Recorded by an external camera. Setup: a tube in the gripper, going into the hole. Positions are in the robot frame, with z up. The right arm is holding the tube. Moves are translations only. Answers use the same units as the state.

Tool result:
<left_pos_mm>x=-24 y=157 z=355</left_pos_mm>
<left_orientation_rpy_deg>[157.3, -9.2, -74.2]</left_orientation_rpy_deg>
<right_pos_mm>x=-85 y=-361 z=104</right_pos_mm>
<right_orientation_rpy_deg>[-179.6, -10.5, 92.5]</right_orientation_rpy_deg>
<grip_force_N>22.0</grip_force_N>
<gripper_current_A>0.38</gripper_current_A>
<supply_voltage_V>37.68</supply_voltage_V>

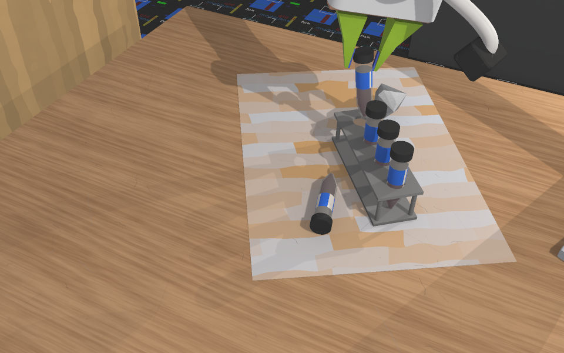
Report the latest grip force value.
22.0 N

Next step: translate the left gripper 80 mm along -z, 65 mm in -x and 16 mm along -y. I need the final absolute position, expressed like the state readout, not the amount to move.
x=-89 y=141 z=275
